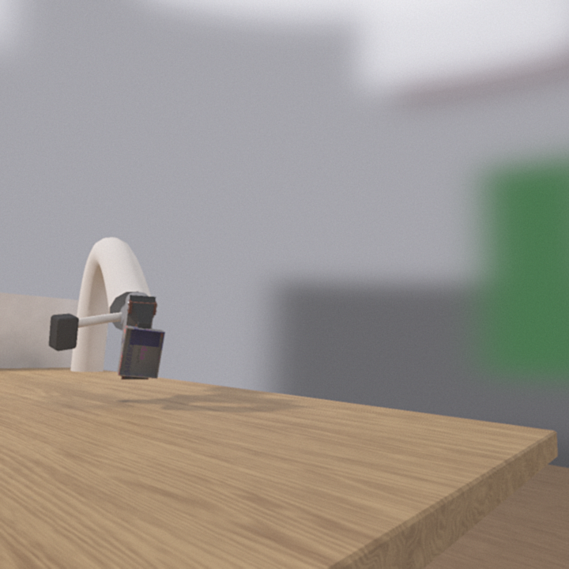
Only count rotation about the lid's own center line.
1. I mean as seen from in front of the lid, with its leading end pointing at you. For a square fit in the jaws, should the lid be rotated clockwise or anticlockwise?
anticlockwise
